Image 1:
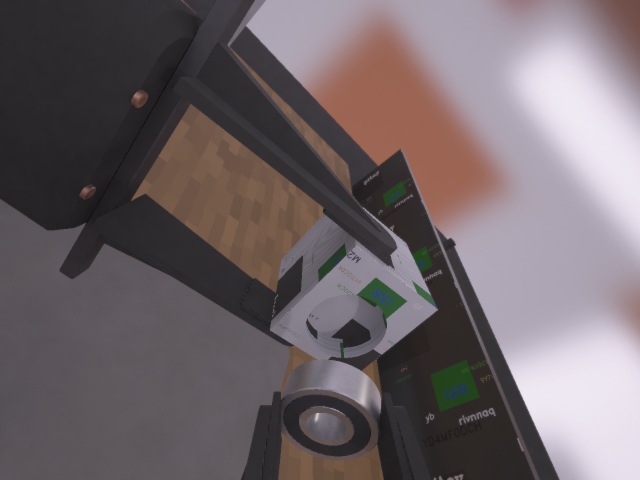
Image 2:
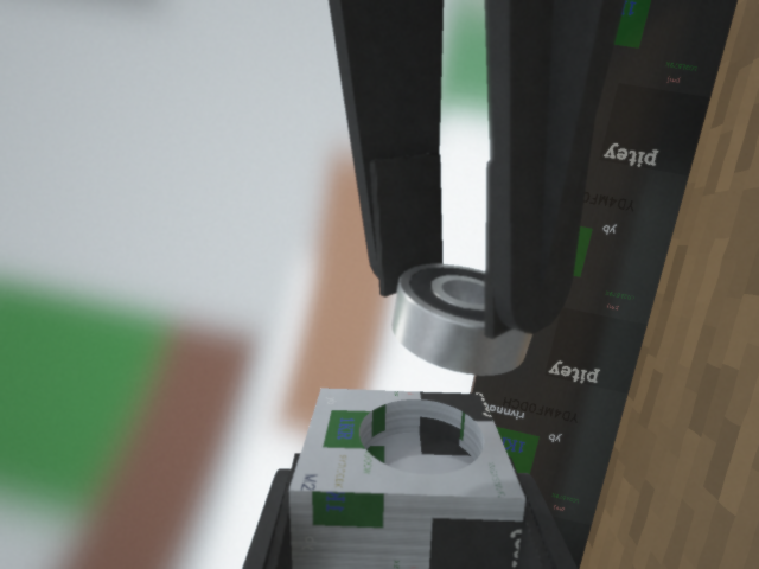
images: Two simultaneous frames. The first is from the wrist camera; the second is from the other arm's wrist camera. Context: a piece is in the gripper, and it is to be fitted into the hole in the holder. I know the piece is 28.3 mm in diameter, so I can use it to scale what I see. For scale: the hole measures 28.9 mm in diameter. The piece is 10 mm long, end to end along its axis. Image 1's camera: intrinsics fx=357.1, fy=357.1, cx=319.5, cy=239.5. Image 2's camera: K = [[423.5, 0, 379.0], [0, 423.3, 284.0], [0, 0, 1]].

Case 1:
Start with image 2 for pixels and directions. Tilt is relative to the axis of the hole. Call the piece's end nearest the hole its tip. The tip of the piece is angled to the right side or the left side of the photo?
It is angled to the left side.
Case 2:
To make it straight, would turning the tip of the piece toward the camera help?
Yes
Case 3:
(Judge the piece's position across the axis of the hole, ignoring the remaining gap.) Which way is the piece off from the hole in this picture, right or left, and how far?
Right, 6.6 mm
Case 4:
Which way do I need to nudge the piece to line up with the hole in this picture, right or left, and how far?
Left, 6.6 mm
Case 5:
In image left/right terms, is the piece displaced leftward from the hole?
No
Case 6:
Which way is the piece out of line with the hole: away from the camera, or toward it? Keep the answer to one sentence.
It is out of line toward the camera.
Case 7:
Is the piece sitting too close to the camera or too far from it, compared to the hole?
Too close
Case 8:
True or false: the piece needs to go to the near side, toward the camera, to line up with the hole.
False
